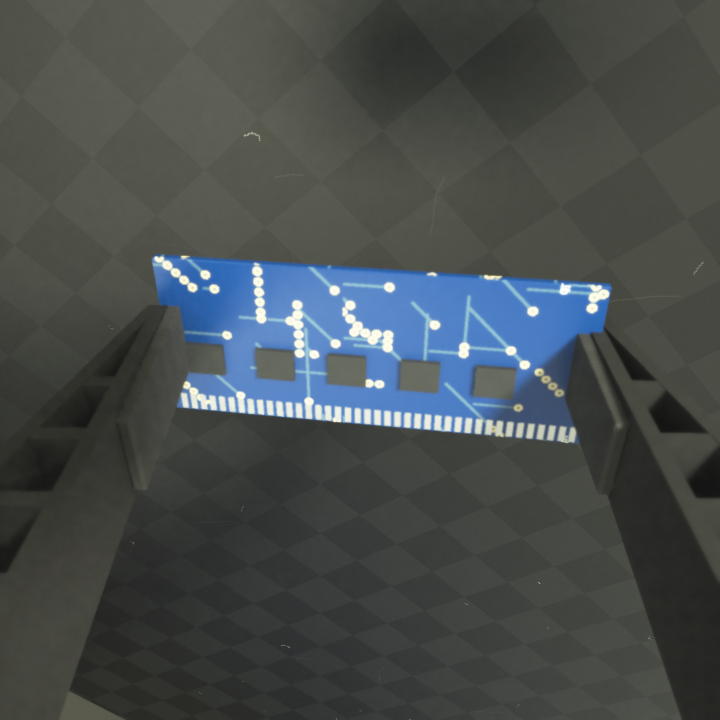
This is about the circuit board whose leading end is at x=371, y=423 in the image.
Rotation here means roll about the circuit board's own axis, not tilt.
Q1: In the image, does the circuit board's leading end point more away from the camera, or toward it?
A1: away
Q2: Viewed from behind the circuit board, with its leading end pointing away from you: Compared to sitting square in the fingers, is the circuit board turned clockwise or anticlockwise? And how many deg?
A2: clockwise, 7 degrees
